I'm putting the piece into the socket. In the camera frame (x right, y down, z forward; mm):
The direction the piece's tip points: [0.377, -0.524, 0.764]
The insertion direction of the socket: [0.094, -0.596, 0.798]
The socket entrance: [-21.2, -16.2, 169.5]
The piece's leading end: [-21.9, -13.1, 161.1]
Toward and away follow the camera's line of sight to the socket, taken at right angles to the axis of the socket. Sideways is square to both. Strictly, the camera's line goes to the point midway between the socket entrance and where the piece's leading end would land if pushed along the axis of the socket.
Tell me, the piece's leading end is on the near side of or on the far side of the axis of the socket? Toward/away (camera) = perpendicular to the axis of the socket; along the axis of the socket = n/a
Near side
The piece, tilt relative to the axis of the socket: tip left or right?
Right
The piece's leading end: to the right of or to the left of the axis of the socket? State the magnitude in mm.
Left, 0.8 mm
